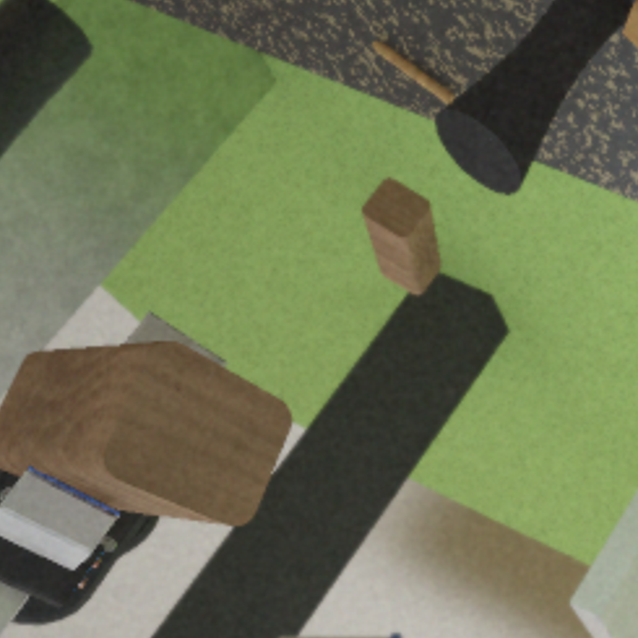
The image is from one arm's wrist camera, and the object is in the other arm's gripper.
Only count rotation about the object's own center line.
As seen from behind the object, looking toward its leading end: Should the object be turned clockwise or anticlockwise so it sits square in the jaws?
anticlockwise
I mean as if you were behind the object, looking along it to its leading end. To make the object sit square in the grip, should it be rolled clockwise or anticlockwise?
anticlockwise
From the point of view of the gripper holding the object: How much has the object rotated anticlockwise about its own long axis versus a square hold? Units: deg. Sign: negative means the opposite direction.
-9.9
